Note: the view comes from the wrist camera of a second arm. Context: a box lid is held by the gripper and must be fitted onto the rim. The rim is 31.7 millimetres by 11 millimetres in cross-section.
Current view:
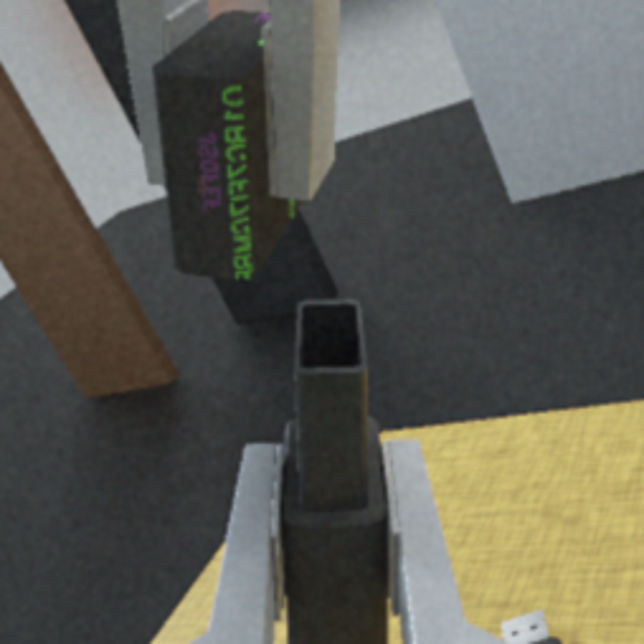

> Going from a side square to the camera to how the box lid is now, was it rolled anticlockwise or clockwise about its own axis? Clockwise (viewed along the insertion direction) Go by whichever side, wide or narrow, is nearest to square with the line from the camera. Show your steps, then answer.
Across its leading end, its midline runs from (205, 225) to (283, 233)
Square to the camera, that would run from (202, 231) to (285, 227)
So it's rolled about 19° clockwise
Answer: Clockwise
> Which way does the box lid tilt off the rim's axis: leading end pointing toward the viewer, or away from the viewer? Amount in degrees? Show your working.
If it were straight, the box lid would be seen about 74° from end-on
It's seen about 64° from end-on
Its tail end leans 74 - 64 = 10° toward the viewer, so its leading end points away from the viewer
Answer: Away, 10°
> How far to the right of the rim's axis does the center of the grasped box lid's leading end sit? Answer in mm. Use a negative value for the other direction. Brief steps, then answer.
Leading end at (244, 229), rim at (329, 333)
Gap along the axis ≈ 13.8 mm
Pushed straight on, it lands at (248, 304)
Its miss has a component of 79.7 px to the left
Scale that way ≈ 5.89 px/mm
Offset = 79.7 / 5.89 = 13.5 mm
Answer: -13.5
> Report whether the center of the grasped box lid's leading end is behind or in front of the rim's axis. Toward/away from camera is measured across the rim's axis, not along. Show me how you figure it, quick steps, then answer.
Leading end at (244, 229), rim at (329, 333)
Gap along the axis ≈ 13.8 mm
Pushed straight on, it lands at (248, 304)
Its miss has a component of 31.7 px away from the viewer
Scale that way ≈ 2.1 px/mm
Offset = 31.7 / 2.1 = 15.1 mm
Answer: Behind
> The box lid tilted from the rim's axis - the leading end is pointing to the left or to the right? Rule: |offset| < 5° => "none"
none
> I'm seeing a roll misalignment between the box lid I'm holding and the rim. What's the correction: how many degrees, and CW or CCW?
14° CCW
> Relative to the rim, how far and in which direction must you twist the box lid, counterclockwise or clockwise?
Twist it 14° counterclockwise.
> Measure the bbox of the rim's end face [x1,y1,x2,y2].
[294, 299, 367, 374]
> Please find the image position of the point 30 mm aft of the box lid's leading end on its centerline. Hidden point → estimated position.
(233, 54)
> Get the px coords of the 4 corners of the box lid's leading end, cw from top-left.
(236, 184), (309, 192), (253, 283), (168, 273)
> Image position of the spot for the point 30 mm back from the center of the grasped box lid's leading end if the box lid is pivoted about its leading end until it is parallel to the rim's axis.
(233, 47)
